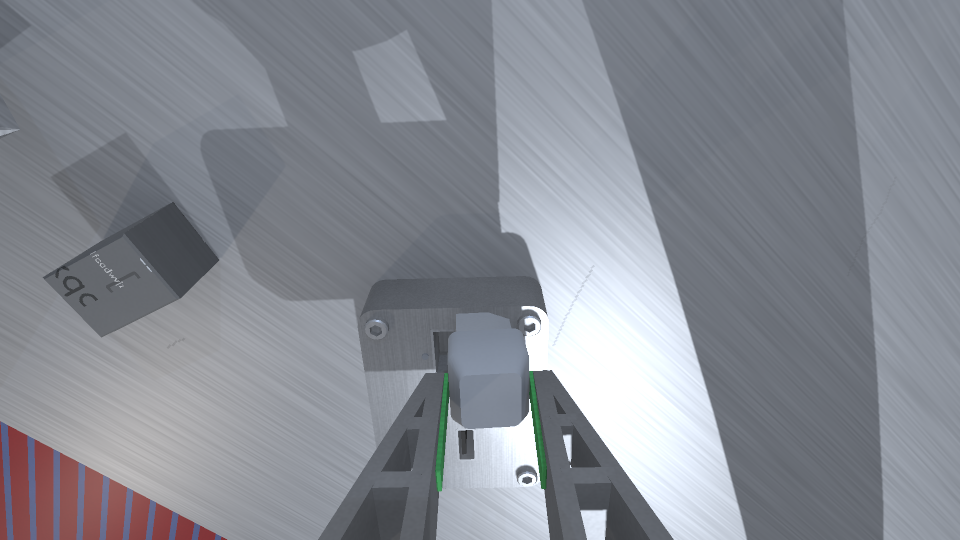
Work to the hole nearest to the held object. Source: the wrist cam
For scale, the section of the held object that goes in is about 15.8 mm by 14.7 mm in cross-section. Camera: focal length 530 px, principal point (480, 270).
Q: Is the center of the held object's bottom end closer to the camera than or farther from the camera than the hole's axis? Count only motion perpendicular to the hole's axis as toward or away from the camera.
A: closer
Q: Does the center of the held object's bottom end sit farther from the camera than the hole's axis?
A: no
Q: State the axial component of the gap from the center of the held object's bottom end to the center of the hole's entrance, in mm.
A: 1
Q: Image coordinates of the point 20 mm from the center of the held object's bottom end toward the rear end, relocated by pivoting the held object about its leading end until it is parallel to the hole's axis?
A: (483, 383)
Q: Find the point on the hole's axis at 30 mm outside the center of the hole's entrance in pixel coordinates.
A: (457, 429)
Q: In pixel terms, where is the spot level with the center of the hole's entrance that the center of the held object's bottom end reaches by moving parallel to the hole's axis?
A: (483, 335)
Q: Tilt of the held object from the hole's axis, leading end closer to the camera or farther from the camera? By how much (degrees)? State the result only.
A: 6.3° farther
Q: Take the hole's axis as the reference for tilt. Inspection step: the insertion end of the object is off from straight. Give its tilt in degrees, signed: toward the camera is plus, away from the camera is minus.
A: -6.3°
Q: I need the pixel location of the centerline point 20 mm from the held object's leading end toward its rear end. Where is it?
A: (487, 375)
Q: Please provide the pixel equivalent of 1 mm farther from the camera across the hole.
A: 2.9
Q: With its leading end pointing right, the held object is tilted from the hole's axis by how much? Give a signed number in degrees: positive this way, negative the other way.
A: -2.7
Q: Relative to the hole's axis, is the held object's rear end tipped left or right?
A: right
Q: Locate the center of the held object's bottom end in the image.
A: (483, 337)
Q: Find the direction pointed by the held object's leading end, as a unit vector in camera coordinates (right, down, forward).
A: [-0.05, -0.34, 0.94]
